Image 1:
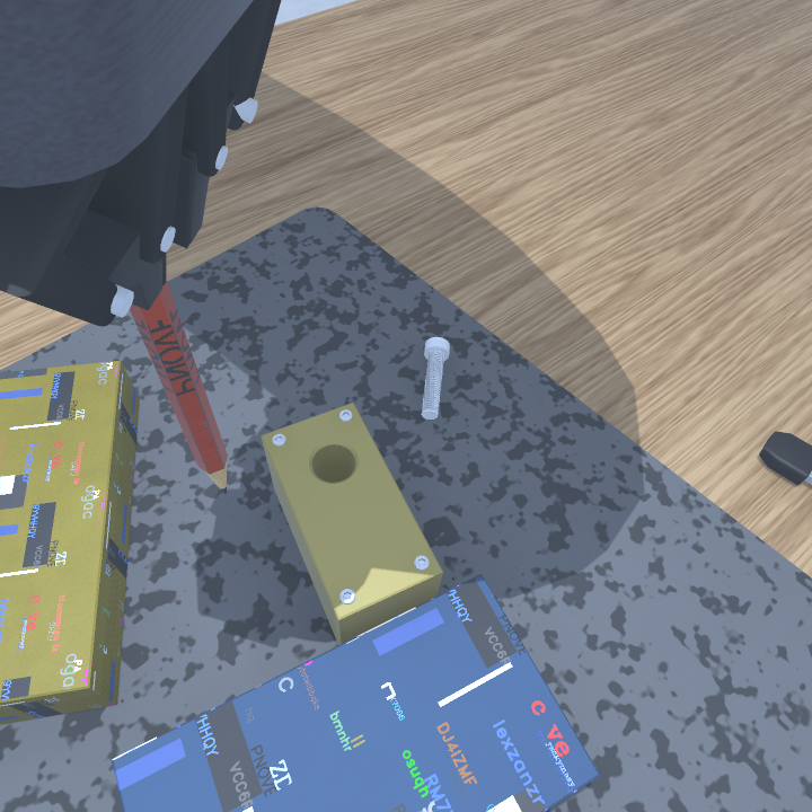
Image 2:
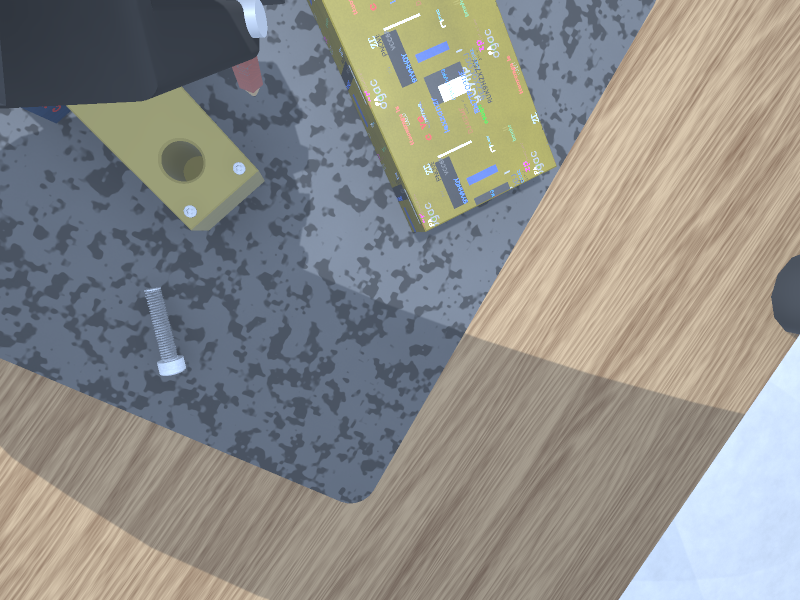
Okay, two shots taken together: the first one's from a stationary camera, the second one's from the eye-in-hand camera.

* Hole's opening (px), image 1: (333,461)
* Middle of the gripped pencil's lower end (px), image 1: (225,492)
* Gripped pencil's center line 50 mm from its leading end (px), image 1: (193,411)
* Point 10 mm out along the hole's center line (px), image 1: (332,447)
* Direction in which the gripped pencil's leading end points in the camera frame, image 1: [-0.05, 0.57, 0.82]
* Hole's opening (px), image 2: (181,161)
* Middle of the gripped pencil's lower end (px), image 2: (254,95)
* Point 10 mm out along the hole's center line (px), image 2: (176,157)
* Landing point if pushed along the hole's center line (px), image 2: (255,99)
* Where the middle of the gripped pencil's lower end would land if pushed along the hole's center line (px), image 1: (228,500)
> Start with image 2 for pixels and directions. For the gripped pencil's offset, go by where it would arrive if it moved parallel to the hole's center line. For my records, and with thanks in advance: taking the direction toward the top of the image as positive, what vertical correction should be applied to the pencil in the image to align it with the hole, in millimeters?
-25.6 mm
